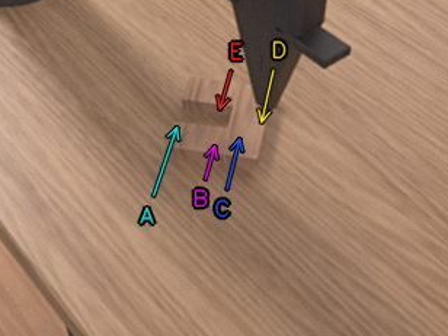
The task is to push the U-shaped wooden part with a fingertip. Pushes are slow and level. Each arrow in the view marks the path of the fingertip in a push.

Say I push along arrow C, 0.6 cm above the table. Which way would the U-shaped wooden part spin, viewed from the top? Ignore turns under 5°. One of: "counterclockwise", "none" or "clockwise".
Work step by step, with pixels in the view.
The push goes from (226, 189) to (239, 138).
In the view, it goes mostly up.
The center of mass is at (225, 121).
The push's line passes right of the center of mass.
Pushing up, right of the center of mass, turns it counterclockwise.
Answer: counterclockwise
